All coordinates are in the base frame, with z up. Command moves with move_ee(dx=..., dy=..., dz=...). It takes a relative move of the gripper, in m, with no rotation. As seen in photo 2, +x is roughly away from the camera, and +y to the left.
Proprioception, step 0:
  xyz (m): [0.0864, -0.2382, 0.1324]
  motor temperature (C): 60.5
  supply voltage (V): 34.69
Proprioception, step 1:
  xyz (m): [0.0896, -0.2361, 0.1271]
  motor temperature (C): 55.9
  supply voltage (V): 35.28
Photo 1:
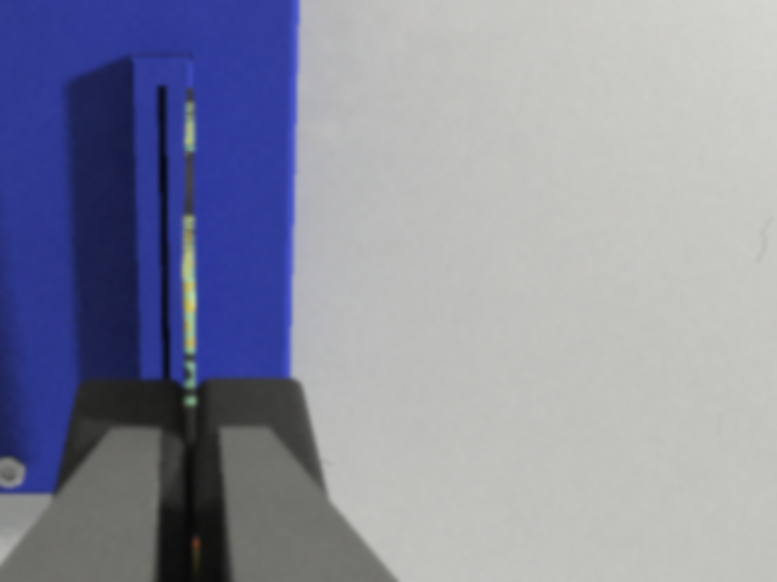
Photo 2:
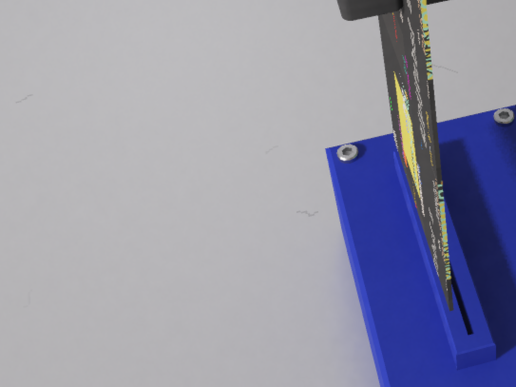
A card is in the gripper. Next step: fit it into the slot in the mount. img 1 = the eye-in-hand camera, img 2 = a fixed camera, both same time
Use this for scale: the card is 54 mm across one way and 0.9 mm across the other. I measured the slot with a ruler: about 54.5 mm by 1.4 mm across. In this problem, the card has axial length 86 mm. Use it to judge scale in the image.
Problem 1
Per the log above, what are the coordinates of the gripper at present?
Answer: [0.0896, -0.2361, 0.1271]

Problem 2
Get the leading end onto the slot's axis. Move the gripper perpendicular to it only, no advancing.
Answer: move_ee(dx=0.0024, dy=-0.0039, dz=0.0000)

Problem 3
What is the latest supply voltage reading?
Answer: 35.28 V

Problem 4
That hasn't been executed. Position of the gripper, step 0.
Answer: [0.0864, -0.2382, 0.1324]

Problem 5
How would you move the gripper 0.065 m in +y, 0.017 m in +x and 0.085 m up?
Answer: move_ee(dx=0.0170, dy=0.0650, dz=0.0850)
